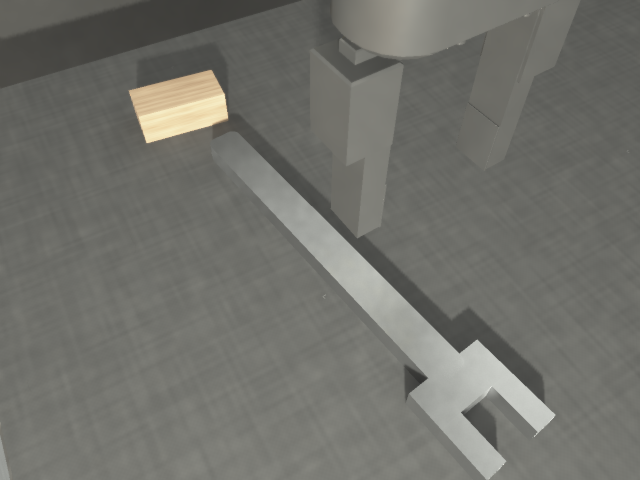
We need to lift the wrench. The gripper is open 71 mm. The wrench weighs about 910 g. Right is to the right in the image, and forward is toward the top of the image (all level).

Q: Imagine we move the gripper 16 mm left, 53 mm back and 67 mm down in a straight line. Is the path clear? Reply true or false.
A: true
